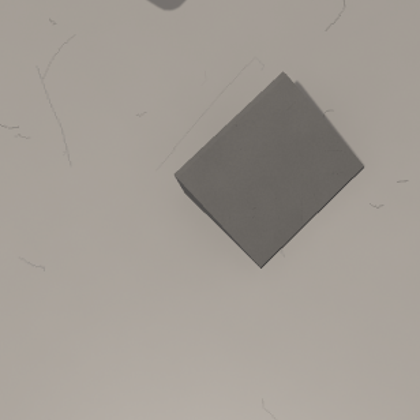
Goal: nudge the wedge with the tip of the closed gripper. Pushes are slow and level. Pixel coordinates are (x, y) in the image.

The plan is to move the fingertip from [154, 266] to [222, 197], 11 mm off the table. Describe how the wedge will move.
It slides along with almost no turn.
